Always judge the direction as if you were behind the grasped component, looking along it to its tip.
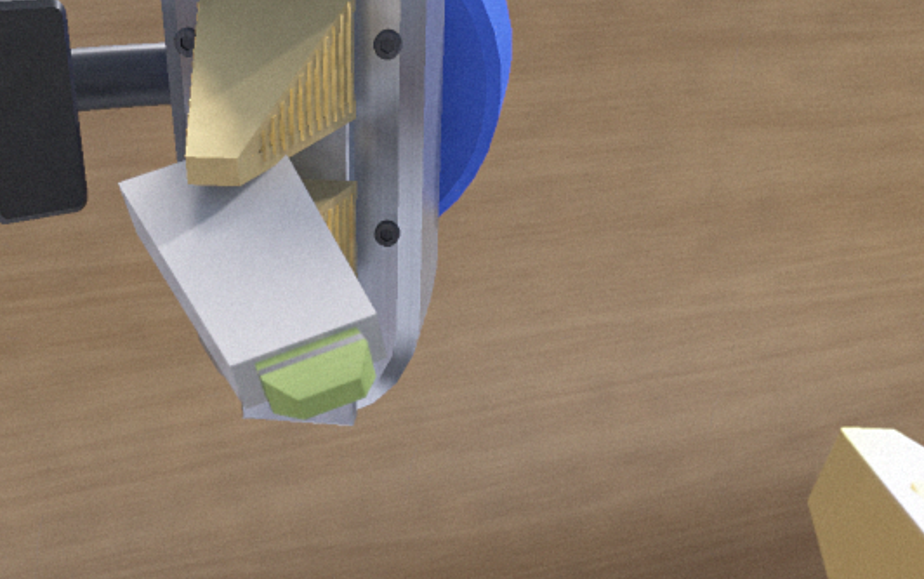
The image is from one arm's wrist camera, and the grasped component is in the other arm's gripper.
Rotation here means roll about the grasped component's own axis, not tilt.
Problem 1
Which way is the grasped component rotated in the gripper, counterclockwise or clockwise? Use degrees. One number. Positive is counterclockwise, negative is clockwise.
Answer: -13
